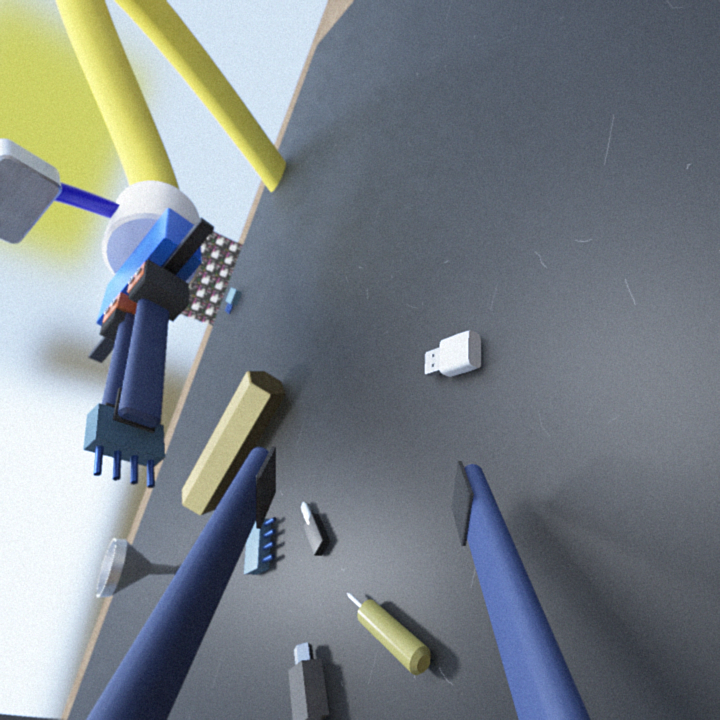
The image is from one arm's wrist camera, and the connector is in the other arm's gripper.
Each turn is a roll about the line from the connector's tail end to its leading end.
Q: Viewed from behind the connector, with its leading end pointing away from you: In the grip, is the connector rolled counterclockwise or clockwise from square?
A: counterclockwise
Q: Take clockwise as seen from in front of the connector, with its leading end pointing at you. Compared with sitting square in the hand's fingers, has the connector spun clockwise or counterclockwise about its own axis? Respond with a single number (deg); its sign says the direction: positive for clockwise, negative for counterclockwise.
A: 4
